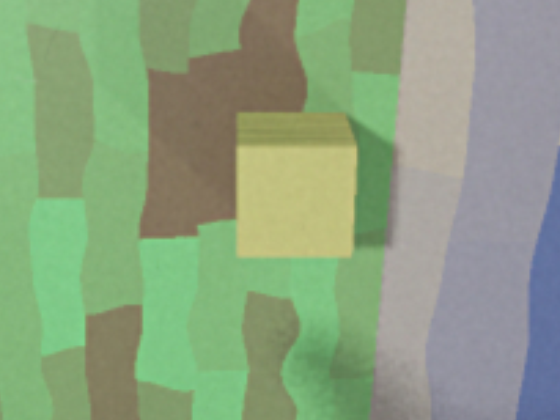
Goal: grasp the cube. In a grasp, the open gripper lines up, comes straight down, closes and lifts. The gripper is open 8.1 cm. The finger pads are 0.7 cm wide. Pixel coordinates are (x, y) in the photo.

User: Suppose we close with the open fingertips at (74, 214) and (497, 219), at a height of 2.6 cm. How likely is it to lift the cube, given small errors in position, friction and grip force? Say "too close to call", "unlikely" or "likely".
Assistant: unlikely
